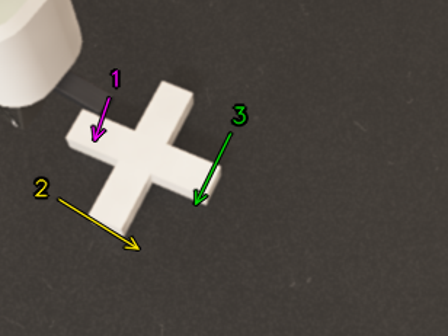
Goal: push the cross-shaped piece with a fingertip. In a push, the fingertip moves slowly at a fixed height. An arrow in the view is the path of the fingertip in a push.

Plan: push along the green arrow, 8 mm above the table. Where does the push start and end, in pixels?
From (230, 133) to (195, 203)

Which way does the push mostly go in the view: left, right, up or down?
down

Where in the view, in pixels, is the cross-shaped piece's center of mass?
(143, 156)

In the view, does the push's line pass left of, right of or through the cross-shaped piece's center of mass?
Right of it

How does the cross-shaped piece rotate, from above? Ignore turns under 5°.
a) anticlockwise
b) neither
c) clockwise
c
